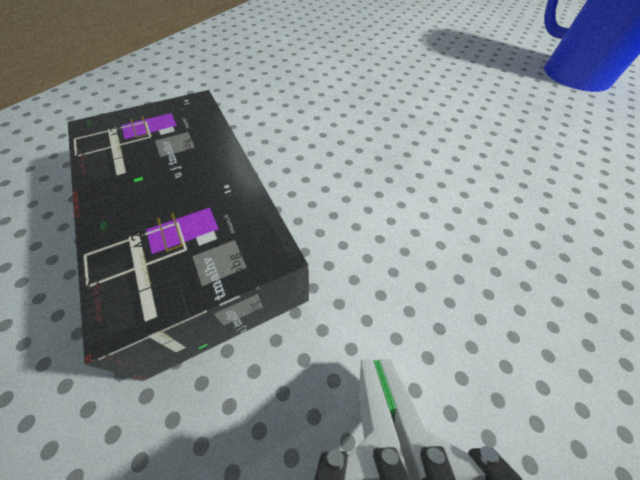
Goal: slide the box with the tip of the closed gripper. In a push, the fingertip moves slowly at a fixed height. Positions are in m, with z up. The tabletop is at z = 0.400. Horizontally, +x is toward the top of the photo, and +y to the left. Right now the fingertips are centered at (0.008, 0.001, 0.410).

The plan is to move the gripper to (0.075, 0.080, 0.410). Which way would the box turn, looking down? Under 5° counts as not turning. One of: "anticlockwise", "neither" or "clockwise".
neither
